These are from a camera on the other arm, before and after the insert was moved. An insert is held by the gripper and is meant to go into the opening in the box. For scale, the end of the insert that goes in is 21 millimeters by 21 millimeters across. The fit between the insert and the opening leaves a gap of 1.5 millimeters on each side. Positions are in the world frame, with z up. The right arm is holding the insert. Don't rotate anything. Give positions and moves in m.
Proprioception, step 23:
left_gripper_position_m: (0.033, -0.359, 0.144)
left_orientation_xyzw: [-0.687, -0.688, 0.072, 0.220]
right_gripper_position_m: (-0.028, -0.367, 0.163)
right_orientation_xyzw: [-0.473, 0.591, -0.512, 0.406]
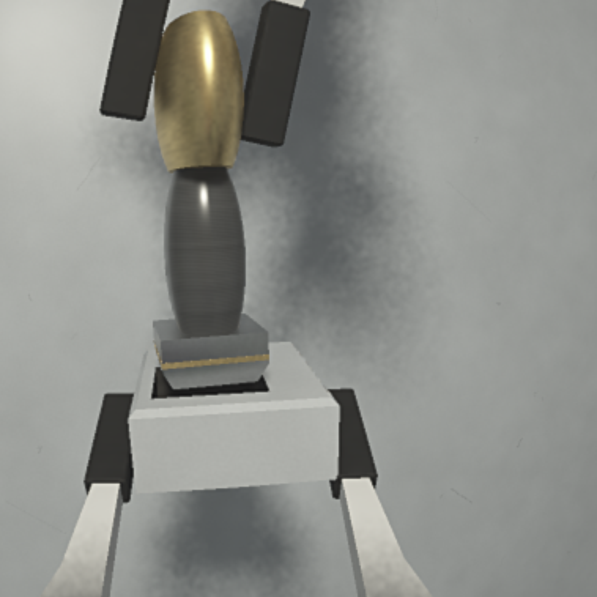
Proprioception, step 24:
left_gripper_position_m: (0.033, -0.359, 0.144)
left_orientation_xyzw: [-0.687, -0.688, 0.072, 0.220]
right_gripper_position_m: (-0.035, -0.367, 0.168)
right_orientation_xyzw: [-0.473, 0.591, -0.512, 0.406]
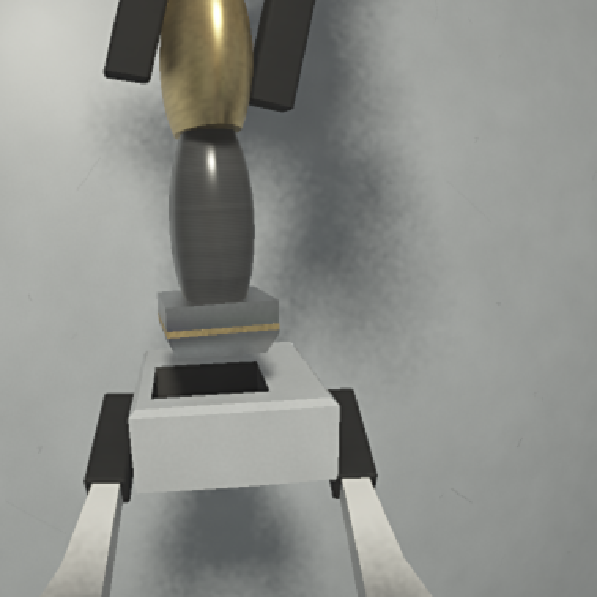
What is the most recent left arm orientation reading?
[-0.687, -0.688, 0.072, 0.220]
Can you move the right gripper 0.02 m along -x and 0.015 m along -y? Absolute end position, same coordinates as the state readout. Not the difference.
(-0.055, -0.382, 0.168)
